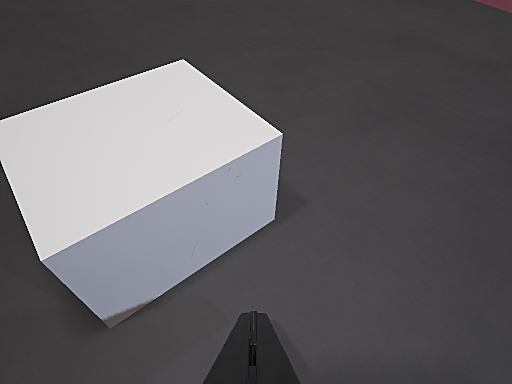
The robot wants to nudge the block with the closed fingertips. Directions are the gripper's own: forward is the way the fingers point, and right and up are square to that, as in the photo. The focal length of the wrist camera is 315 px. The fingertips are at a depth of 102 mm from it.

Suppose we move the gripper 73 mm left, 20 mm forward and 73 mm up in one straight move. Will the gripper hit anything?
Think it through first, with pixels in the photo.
Path of the gripper's tip: [253, 320] to [36, 84]
Height above the table: 9 mm to 57 mm
After 33 mm, a finger hits the block at [171, 237].
Answer: Yes

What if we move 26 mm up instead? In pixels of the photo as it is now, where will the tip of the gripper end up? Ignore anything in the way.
[255, 245]

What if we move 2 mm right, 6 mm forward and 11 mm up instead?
[260, 279]
